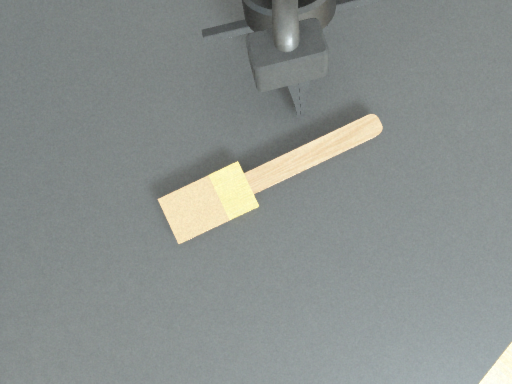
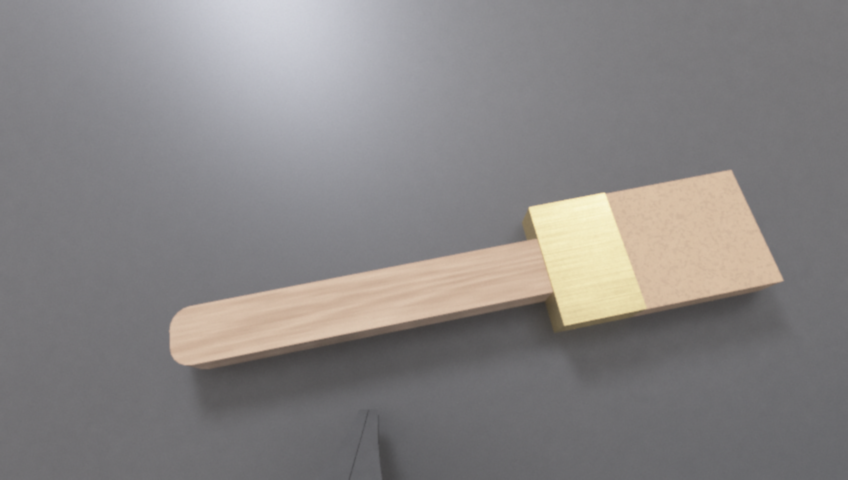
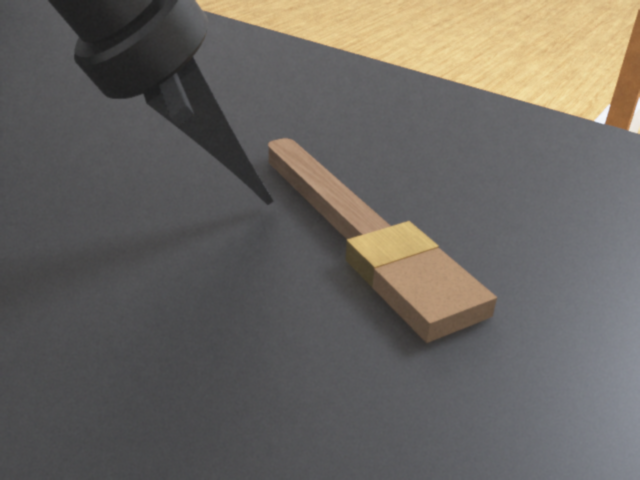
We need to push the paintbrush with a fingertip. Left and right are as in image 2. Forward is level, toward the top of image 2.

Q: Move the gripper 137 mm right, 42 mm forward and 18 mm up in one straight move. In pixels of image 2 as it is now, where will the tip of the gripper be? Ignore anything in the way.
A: [836, 260]

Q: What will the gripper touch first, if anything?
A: Nothing
